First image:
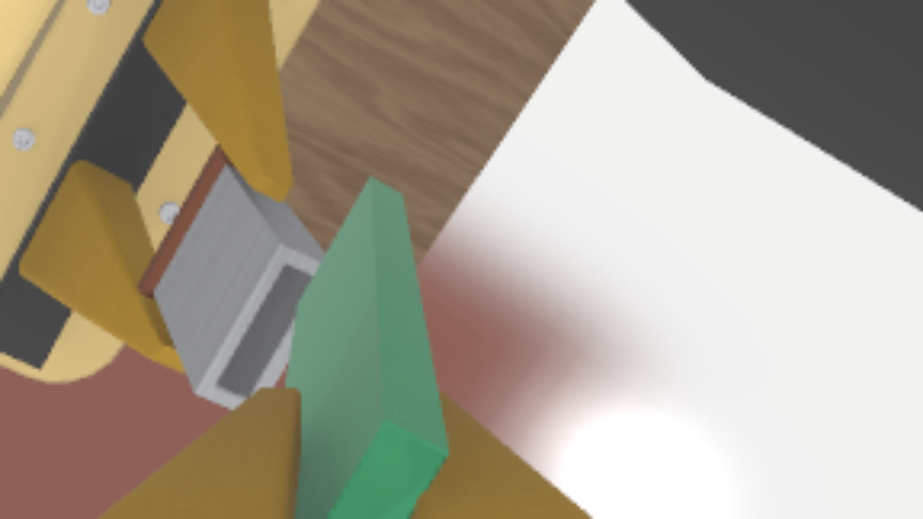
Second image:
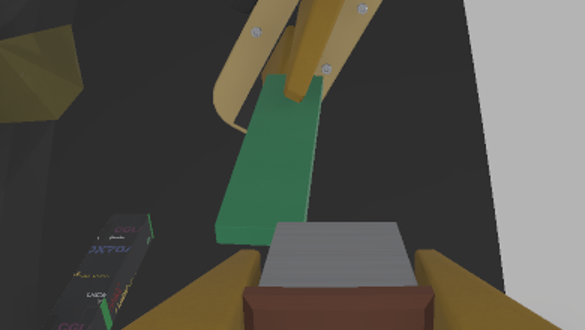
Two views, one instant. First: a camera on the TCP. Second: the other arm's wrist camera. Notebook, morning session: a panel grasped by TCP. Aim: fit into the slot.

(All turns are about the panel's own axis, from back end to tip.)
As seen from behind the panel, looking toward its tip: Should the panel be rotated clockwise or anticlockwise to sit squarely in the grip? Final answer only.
Anticlockwise
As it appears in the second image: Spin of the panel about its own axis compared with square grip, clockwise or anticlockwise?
Anticlockwise
